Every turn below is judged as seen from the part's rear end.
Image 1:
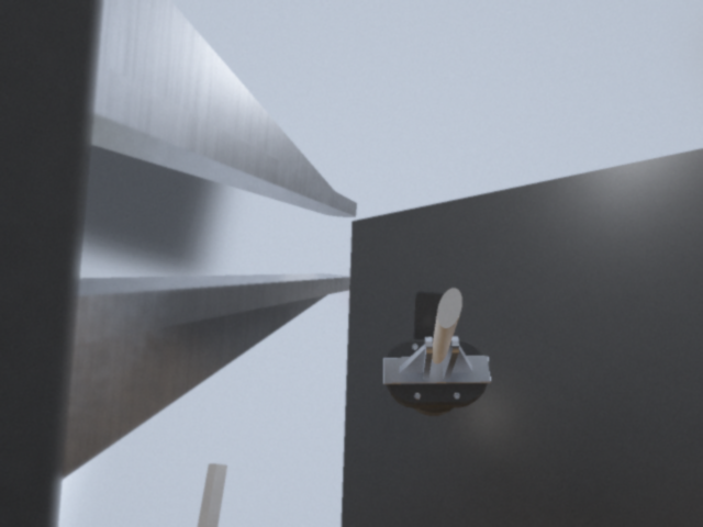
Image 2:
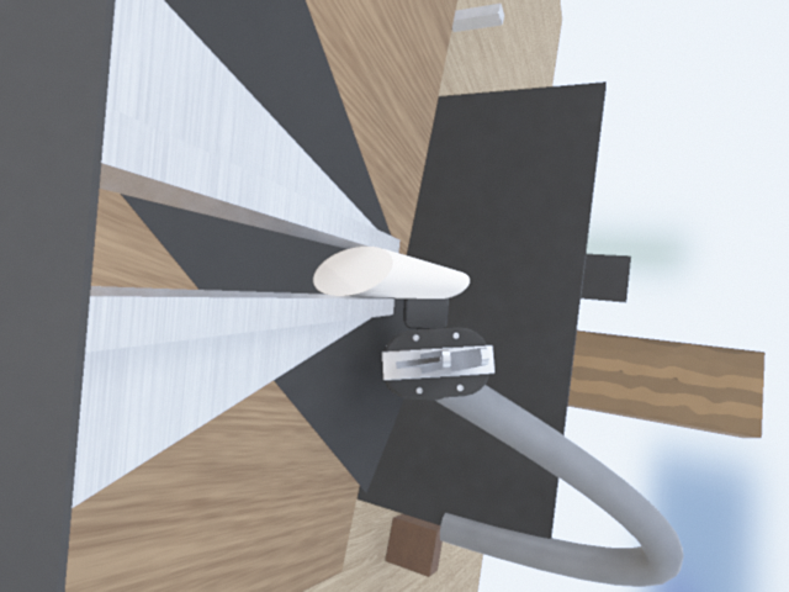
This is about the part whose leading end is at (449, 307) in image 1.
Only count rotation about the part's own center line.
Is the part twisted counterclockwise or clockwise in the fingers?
counterclockwise
